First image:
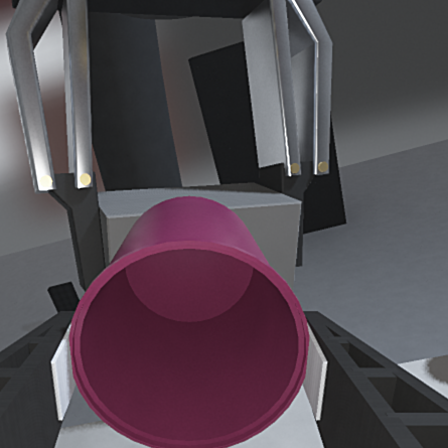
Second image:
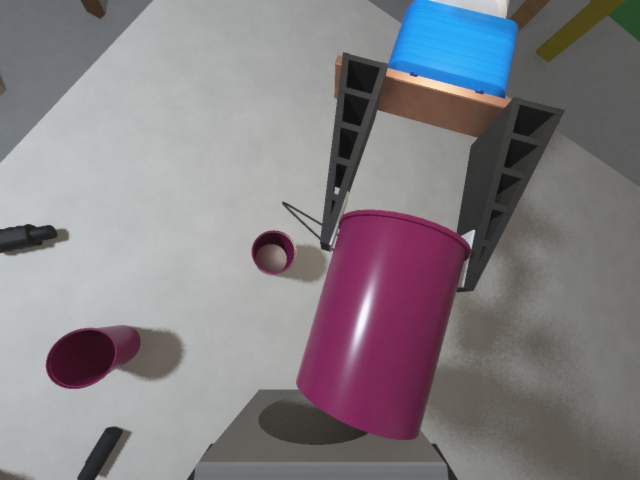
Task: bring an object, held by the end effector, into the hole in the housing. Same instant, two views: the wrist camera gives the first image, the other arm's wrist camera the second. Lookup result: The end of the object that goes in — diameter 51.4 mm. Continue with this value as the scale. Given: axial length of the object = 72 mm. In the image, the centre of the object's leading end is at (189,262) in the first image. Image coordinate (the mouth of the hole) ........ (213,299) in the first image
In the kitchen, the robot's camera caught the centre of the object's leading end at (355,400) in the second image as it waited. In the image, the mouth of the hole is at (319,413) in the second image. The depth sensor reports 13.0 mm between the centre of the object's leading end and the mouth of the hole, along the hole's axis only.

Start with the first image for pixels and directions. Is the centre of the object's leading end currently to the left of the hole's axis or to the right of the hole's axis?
Left
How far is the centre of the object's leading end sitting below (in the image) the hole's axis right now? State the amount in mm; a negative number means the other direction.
-22.6
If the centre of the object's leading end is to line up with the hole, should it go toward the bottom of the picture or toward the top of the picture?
Down
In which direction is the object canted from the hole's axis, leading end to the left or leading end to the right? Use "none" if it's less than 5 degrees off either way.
Right
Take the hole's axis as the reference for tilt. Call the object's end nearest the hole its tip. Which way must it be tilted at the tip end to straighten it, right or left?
left
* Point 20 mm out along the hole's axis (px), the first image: (231,318)
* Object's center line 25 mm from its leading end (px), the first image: (189,287)
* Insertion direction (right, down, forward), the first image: [-0.31, -0.38, 0.87]
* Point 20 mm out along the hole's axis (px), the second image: (319,368)
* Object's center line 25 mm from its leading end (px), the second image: (371,339)
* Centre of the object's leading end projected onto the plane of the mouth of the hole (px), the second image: (355,436)
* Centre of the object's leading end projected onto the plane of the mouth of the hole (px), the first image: (179,253)
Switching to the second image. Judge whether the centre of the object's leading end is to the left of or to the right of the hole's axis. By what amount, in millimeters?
15.9 mm right
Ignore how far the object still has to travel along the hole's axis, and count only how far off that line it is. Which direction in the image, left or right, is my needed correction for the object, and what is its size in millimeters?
Left, 15.9 mm
